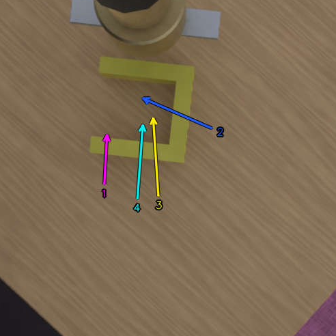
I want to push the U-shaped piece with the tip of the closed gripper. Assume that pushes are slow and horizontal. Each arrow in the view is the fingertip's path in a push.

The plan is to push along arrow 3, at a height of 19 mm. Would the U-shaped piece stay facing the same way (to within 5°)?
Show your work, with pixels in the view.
The push goes from (158, 195) to (153, 118).
In the view, it goes mostly up.
The center of mass is at (152, 111).
The push's line passes through the center of mass.
Pushing up, through the center of mass, slides it with almost no turn.
Answer: Yes
